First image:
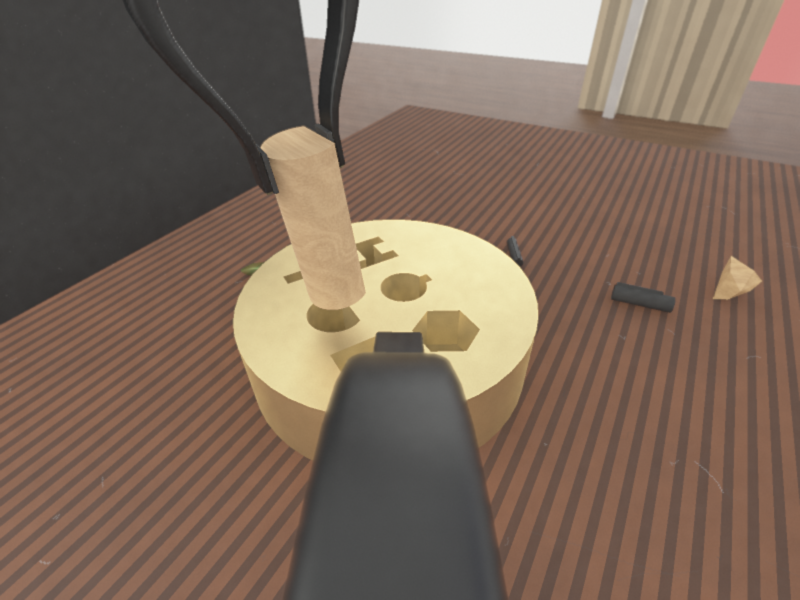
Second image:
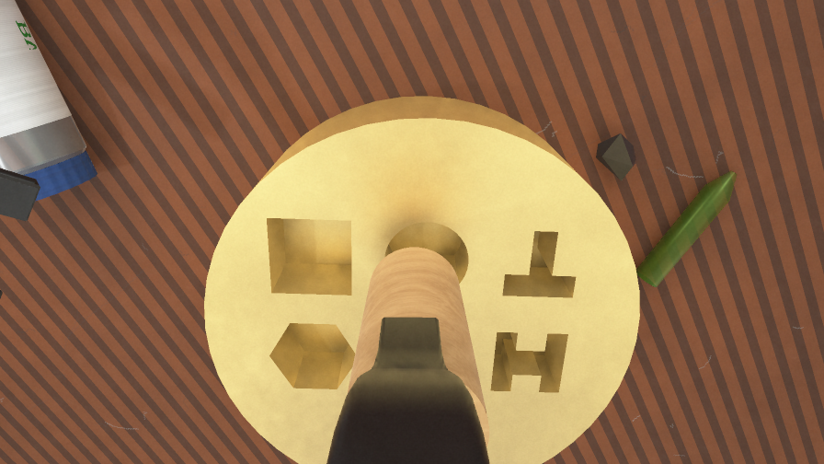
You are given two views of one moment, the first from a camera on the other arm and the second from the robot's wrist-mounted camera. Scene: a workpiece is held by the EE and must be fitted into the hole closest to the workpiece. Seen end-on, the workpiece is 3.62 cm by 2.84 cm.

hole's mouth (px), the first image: [335, 312]
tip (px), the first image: [338, 288]
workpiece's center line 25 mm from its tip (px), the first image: [329, 256]
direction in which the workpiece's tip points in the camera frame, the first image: [0.10, 0.73, 0.68]
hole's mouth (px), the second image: [426, 261]
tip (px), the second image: [414, 290]
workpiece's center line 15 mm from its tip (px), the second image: [414, 305]
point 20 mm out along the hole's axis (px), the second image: [427, 282]
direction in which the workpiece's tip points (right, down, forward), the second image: [0.00, -0.28, 0.96]
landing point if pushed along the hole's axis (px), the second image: [413, 266]
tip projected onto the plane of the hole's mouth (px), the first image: [342, 316]

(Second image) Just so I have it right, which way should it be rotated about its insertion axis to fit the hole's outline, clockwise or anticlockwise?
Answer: Clockwise

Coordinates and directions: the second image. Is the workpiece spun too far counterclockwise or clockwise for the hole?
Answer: Counterclockwise

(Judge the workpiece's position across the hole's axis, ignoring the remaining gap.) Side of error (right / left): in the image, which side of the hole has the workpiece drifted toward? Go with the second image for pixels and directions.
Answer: Left

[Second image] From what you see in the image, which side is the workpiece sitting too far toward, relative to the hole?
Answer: The left

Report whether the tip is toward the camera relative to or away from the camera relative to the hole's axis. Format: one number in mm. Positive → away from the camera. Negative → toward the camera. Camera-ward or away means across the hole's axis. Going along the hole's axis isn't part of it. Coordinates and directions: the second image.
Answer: 2.0

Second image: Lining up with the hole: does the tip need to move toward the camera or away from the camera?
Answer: toward

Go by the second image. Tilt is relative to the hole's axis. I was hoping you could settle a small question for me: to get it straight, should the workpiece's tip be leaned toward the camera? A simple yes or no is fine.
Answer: Yes

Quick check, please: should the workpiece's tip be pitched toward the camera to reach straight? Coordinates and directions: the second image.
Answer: Yes

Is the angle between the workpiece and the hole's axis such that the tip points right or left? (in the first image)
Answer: right

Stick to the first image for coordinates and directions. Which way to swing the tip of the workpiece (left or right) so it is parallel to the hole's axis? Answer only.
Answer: left
